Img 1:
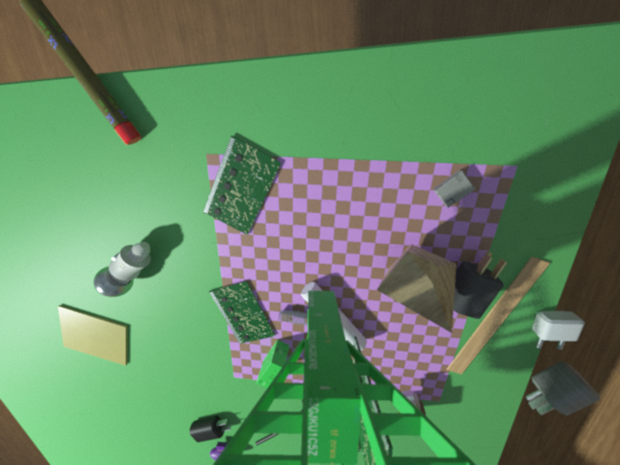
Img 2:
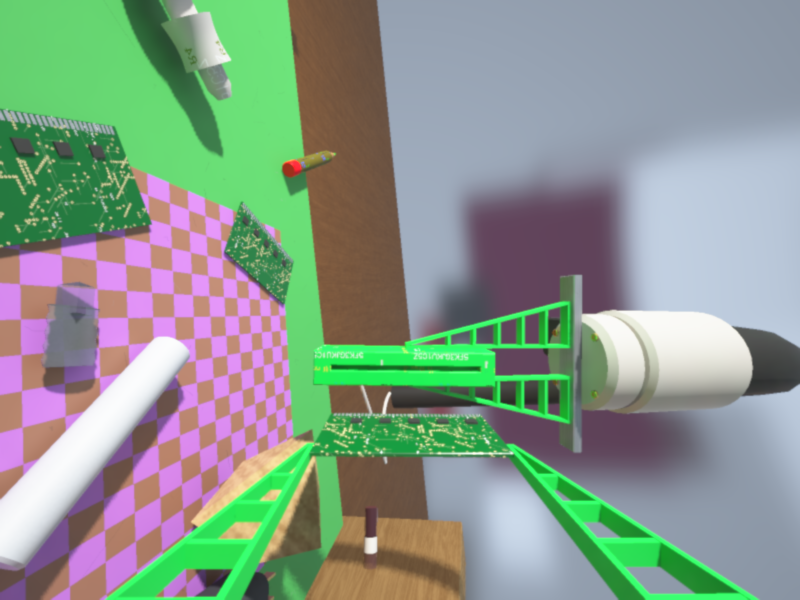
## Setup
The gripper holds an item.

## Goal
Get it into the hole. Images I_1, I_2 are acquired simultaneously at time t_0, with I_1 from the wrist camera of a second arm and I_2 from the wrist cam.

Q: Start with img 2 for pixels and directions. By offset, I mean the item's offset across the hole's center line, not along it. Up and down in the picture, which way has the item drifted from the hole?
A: Down
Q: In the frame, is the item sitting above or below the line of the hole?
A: Below
